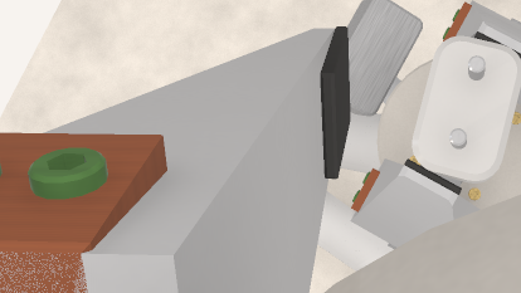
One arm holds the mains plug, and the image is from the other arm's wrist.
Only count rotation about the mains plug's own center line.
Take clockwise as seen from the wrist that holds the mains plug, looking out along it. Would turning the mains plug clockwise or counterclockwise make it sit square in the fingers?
counterclockwise

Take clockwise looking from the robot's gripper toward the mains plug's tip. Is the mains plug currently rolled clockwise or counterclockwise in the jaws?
clockwise
